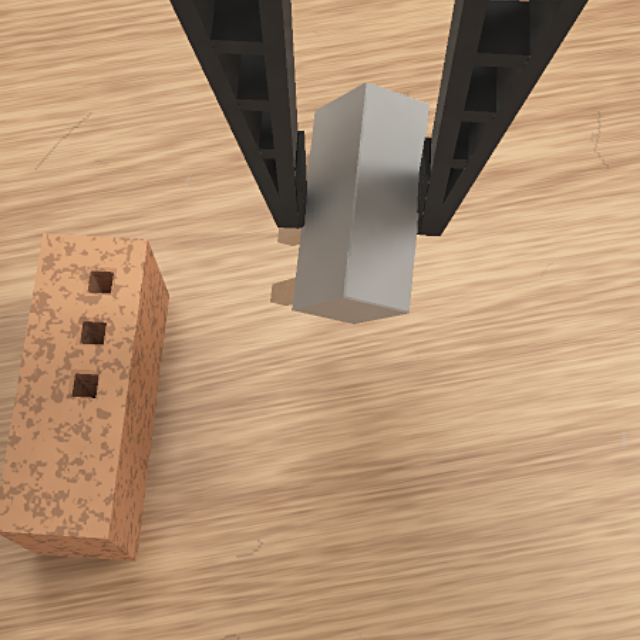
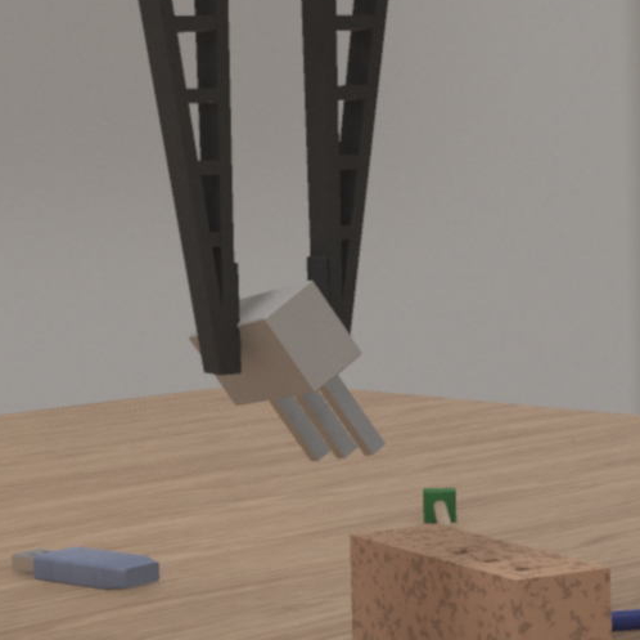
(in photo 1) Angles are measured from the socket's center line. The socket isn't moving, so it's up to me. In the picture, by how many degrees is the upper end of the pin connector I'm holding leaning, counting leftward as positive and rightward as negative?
-24°
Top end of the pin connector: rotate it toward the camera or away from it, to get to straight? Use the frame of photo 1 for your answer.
Away
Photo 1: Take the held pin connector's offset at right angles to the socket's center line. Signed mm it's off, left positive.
-44.0 mm
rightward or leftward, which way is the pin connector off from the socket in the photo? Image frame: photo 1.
rightward
